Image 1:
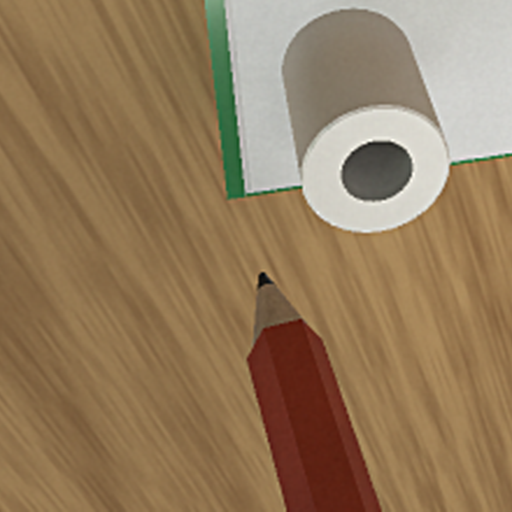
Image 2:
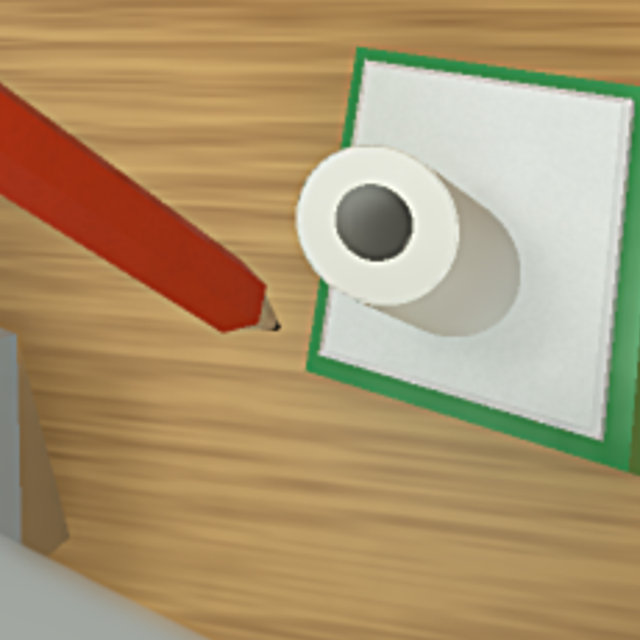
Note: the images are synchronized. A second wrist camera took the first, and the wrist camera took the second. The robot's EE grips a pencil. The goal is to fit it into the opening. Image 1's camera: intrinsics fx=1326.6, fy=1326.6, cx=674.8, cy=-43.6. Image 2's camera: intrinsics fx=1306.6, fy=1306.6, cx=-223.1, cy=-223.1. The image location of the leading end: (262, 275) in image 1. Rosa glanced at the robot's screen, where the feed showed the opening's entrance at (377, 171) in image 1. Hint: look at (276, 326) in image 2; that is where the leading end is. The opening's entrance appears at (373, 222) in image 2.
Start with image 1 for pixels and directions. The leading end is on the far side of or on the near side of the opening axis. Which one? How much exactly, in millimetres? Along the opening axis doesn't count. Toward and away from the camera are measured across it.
Near side, 3 mm

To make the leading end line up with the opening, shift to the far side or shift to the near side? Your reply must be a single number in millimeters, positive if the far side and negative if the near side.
3

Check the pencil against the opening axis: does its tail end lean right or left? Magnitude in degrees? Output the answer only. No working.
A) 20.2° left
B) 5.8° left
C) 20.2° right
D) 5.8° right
D

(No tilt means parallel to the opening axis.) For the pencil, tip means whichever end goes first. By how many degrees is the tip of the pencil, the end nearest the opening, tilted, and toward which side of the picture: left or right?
5.8° to the left

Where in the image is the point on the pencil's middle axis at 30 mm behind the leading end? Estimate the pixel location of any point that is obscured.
(315, 449)

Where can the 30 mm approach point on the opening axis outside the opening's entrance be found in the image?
(414, 307)

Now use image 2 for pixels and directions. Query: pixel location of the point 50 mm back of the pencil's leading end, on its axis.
(82, 194)

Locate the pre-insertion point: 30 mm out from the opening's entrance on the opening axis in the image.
(286, 172)

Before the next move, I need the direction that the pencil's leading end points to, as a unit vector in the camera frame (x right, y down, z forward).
[0.59, 0.50, 0.63]

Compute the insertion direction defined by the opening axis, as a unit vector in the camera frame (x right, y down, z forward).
[0.63, 0.41, 0.66]

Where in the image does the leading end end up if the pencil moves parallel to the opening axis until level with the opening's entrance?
(339, 349)

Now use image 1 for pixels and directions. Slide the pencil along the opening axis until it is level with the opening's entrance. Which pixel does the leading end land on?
(251, 179)
